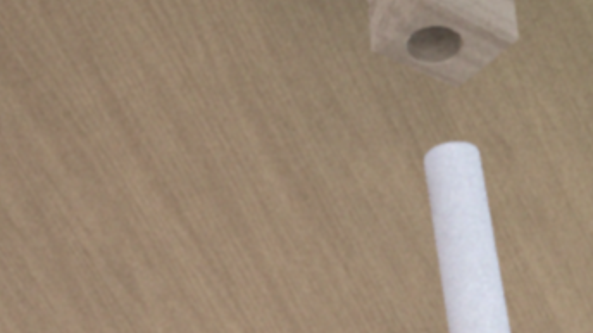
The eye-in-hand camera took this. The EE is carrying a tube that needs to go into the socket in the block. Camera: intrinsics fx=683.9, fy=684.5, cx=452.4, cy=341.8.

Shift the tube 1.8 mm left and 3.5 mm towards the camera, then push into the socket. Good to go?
No. Swing the tube's tail end 3° left, pivoting on its tip. Then make that move, and guide it straight in.

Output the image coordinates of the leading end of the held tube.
(451, 157)

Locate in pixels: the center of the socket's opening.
(434, 46)

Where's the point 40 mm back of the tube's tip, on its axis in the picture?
(475, 305)

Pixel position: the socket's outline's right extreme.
(461, 43)

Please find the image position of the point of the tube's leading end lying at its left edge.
(424, 161)

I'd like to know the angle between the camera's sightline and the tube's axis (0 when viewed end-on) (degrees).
60°

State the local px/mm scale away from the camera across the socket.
2.6

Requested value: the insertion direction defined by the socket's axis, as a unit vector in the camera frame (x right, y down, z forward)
[-0.08, -0.96, 0.25]

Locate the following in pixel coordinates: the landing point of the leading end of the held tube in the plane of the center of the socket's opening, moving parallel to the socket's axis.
(441, 54)
